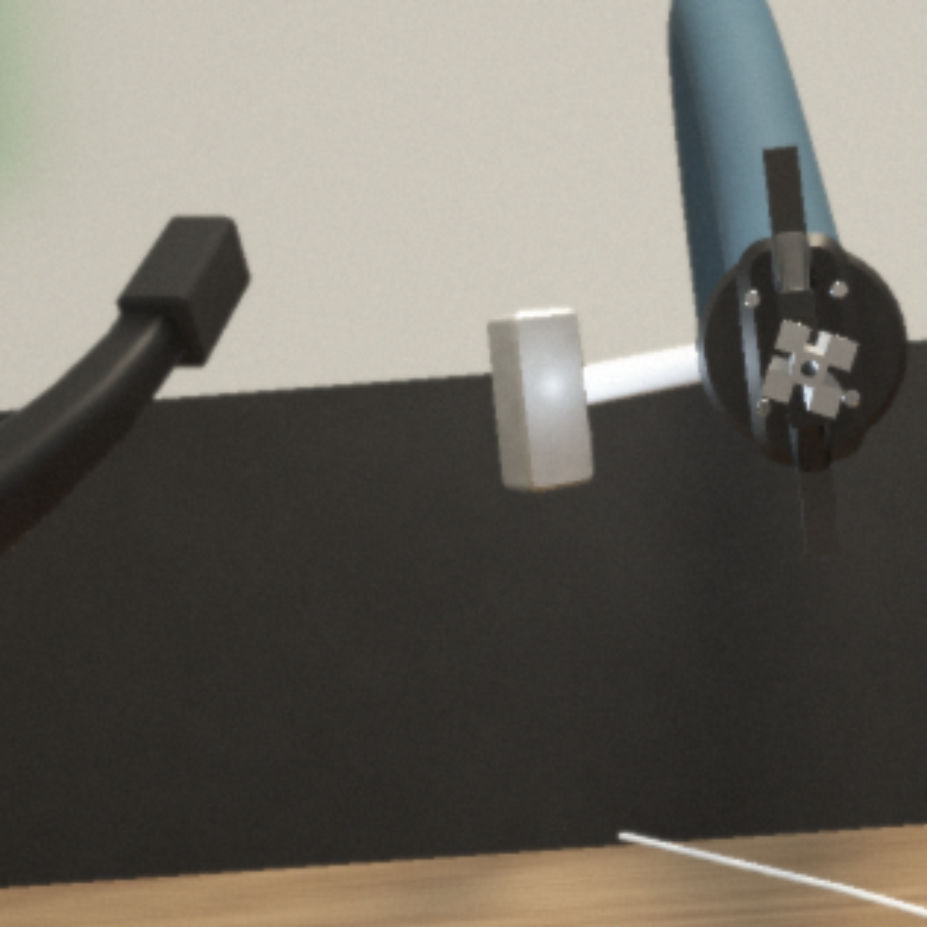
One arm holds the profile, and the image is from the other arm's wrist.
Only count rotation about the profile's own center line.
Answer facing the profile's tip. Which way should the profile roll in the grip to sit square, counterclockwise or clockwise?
Counterclockwise
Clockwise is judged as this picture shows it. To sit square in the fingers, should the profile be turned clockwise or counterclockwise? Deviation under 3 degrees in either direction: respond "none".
Counterclockwise
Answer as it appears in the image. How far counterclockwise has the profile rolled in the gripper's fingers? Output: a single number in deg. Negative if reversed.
-23
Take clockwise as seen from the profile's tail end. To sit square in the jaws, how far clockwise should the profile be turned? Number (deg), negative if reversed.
23
